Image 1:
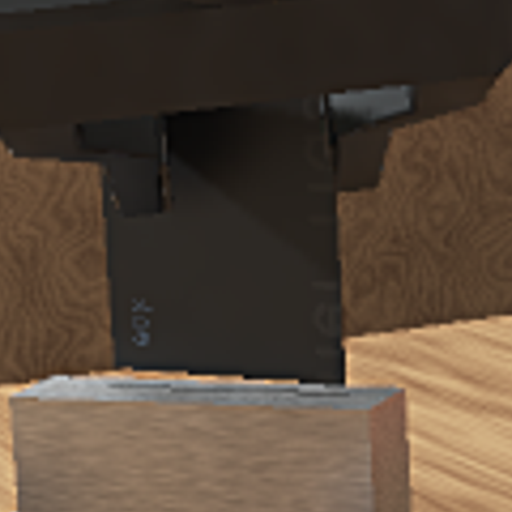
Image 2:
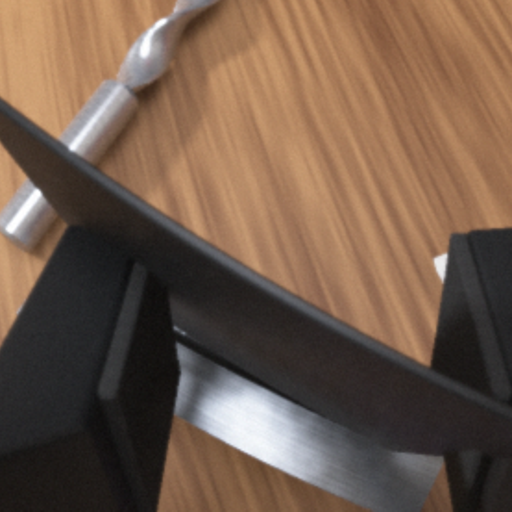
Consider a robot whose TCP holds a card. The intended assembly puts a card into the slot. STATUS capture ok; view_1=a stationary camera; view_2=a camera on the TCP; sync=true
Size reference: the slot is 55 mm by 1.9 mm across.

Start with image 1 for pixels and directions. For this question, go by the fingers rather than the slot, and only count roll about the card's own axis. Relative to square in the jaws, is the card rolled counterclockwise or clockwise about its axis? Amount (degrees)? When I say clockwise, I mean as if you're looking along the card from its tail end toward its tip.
31 degrees clockwise
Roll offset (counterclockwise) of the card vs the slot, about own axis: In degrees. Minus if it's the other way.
-4
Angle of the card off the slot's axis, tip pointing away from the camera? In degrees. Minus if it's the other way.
+3
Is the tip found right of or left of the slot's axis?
right
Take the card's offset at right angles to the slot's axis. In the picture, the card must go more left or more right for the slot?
More left
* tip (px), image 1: [227, 377]
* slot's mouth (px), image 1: [224, 390]
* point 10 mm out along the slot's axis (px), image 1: [221, 342]
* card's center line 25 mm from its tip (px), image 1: [220, 259]
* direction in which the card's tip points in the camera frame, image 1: [0.06, 0.96, 0.28]
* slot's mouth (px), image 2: [253, 377]
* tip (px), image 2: [258, 375]
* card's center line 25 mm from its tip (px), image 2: [255, 362]
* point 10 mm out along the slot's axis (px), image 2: [252, 370]
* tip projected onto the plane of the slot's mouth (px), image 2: [258, 377]
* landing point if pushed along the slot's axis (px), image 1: [228, 389]
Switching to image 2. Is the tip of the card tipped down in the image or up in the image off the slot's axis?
up
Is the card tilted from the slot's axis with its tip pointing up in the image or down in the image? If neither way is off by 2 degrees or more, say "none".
up
